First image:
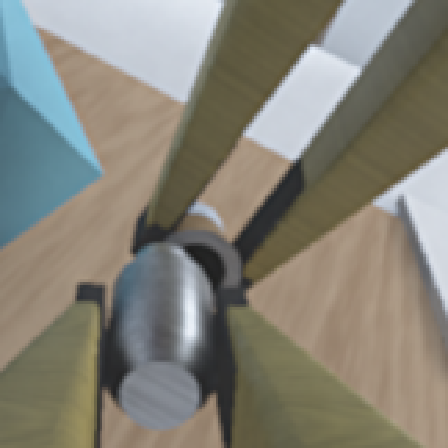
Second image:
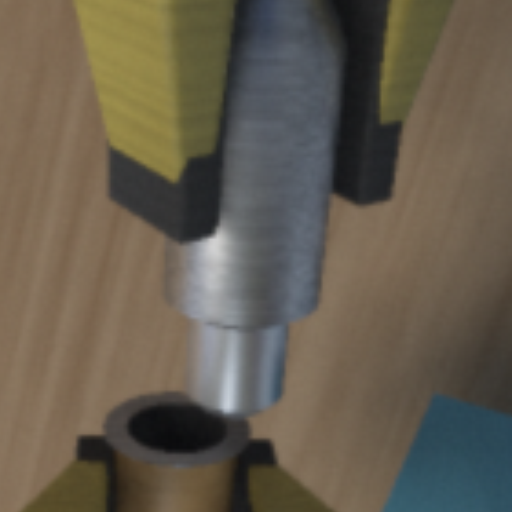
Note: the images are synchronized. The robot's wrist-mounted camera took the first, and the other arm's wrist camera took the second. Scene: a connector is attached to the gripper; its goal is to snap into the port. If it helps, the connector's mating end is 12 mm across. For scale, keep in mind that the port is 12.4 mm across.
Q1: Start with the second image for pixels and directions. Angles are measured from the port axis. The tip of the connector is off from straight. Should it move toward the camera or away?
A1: away

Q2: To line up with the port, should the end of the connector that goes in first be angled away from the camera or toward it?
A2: away

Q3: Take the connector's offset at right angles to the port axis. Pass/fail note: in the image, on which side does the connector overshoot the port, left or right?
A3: Right

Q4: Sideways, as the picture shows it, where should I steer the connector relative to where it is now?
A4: Further left

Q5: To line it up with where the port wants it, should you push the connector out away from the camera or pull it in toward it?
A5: Pull in

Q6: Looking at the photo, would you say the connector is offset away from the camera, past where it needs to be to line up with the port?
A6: Yes

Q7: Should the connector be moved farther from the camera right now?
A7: No
